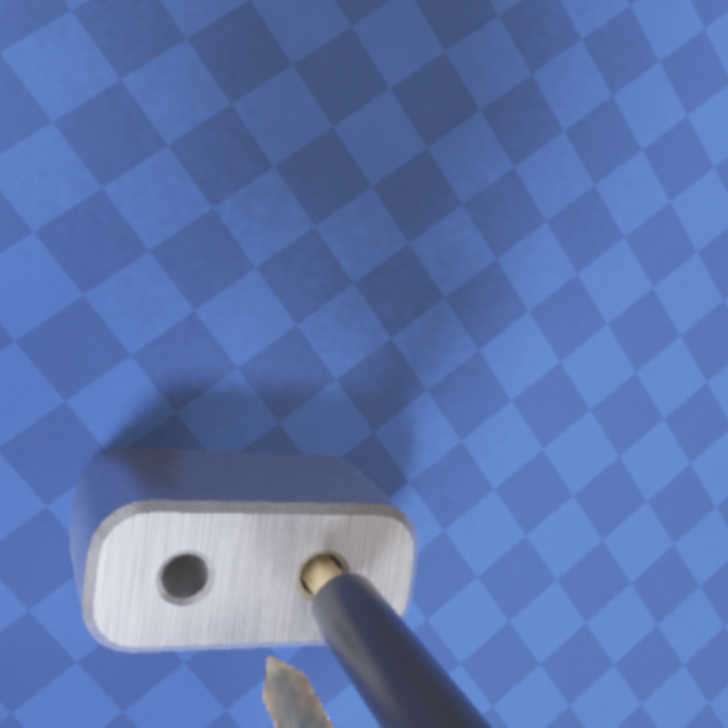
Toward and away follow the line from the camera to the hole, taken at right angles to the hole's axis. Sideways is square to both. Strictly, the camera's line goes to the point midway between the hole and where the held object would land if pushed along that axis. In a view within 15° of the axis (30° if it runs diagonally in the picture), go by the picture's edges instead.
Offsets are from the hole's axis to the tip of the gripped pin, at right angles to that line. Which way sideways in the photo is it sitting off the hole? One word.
right
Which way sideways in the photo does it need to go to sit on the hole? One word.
left
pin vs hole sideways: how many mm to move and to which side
5.4 mm, left
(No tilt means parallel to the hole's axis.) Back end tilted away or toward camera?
away
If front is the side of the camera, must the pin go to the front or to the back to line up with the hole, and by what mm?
To the back, 0.7 mm.
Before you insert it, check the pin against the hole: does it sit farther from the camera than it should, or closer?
Closer
